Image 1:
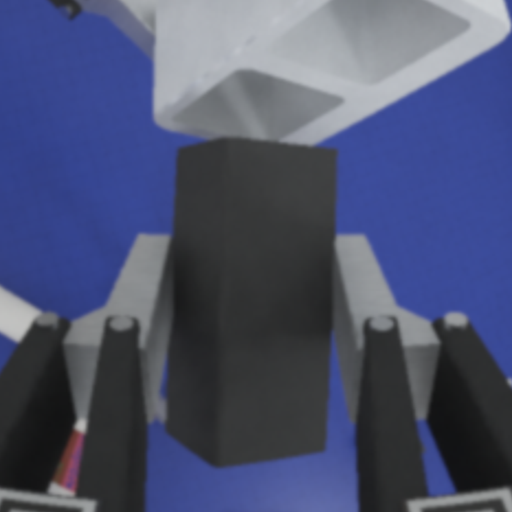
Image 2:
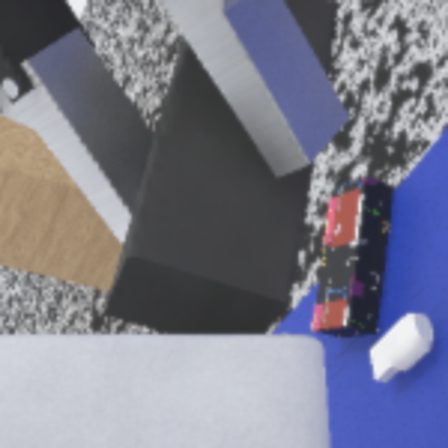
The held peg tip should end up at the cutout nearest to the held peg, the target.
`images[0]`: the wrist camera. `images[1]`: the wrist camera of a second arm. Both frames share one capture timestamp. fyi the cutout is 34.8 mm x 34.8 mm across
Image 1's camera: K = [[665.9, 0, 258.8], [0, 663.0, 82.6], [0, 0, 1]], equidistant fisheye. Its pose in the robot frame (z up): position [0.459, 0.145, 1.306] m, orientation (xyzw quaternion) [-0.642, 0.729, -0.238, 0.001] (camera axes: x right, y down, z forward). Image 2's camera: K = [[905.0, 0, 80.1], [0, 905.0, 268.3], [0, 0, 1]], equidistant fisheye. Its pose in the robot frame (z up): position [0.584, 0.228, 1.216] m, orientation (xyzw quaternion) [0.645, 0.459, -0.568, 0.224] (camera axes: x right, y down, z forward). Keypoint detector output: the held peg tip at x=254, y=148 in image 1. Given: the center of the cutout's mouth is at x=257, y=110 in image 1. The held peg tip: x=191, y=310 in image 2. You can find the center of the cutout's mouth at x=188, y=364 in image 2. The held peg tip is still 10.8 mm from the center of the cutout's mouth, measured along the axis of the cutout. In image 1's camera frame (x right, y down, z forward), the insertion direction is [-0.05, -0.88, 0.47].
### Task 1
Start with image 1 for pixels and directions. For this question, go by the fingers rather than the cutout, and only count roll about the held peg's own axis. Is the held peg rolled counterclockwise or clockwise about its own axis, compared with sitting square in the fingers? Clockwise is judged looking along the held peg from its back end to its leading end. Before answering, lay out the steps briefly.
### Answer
Across its leading end, its midline runs from x=198, y=142 to x=306, y=154
Square in the fingers, that would run from x=193, y=146 to x=316, y=151
So it's rolled about 29° clockwise
Answer: Clockwise

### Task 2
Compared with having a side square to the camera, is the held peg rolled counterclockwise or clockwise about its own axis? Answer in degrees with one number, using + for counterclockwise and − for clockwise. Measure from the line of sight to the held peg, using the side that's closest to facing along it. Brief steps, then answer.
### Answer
Across its leading end, its midline runs from x=198, y=142 to x=306, y=154
Square to the camera, that would run from x=193, y=146 to x=316, y=151
So it's rolled about 29° clockwise
Answer: -29

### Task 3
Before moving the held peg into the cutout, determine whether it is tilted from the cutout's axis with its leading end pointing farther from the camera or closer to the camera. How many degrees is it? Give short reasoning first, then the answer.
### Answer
If it were straight, the held peg would be seen about 67° from end-on
It's seen about 83° from end-on
Its back end leans 83 - 67 = 16° farther from the camera, so its leading end points closer to the camera
Answer: 16° closer

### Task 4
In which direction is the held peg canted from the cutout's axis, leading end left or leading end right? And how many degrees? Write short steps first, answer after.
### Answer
Leading end at x=254, y=148
50 mm back along its center line: x=247, y=342
If it were straight, that would be at x=266, y=344
The difference has a component of 19.9 px left
At about 4.13 px/mm, that's 19.9 / 4.13 = 4.8 mm
Its back end leans asin(4.8 / 50) = 6° that way, so its leading end points right
Answer: 6° right

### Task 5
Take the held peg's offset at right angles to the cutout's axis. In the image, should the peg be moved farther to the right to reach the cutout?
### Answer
Yes

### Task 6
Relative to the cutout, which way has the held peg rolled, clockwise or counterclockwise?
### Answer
Counterclockwise

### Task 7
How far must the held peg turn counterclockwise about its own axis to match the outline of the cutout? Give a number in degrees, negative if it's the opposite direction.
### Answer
-7
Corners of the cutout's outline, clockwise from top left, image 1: x=167, y=120, x=241, y=65, x=350, y=99, x=270, y=145
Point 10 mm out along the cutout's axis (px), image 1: x=259, y=145
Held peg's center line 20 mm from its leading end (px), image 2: x=211, y=223
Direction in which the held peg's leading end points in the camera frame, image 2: [-0.27, 0.87, -0.41]
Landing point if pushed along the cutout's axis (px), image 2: x=193, y=363
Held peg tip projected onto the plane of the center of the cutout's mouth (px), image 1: x=252, y=111

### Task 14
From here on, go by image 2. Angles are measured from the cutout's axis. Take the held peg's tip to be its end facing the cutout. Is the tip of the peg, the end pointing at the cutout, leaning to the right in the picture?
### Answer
No
